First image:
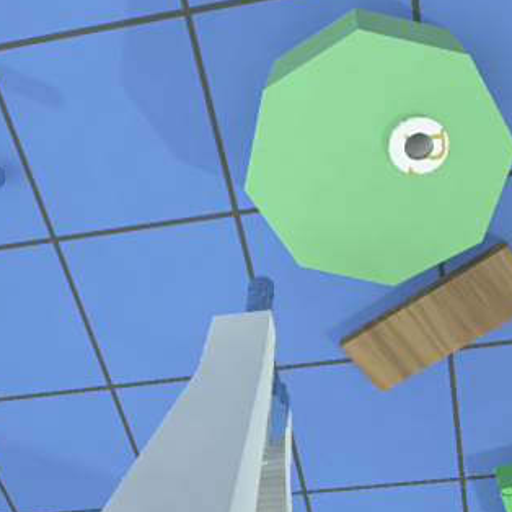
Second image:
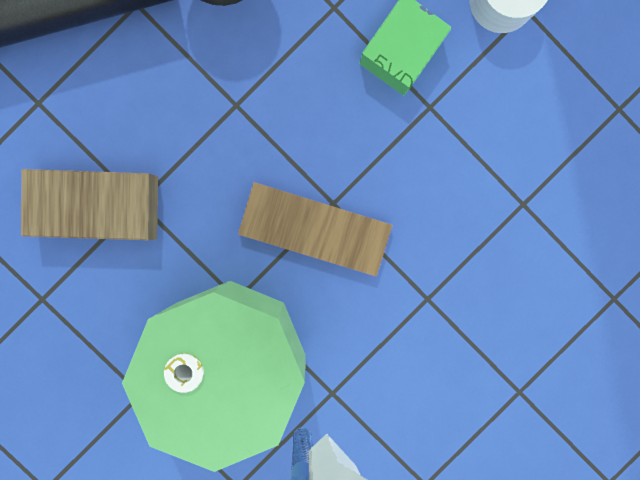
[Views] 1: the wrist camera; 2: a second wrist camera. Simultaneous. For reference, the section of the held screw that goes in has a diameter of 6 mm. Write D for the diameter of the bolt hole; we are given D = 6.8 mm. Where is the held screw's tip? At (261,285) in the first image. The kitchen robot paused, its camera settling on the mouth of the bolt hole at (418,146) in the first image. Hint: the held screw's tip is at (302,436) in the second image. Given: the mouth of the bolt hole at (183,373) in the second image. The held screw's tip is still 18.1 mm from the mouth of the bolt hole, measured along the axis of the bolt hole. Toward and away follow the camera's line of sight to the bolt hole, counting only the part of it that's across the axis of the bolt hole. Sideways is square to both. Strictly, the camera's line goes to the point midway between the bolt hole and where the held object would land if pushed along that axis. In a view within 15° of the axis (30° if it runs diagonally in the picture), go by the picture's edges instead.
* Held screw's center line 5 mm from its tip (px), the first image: (260,298)
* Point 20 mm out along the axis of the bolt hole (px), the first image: (429,180)
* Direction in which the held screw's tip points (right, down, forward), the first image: [0.02, -0.51, 0.86]
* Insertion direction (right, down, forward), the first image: [0.06, -0.46, 0.89]
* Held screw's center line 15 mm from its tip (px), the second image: (302,460)
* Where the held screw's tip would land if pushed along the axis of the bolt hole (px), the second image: (303,410)
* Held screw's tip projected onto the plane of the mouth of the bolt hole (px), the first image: (269,248)
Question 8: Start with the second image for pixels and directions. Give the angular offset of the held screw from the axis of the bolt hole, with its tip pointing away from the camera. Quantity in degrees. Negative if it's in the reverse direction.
4
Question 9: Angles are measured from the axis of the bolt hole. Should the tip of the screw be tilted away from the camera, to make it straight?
No
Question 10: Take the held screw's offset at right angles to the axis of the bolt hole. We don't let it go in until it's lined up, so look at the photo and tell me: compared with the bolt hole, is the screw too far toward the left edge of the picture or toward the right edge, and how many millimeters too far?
Toward the right edge, 44.1 mm
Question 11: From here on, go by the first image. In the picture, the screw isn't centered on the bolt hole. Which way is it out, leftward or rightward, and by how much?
Leftward, 35.8 mm
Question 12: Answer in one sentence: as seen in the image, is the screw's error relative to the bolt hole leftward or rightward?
Its error is leftward.
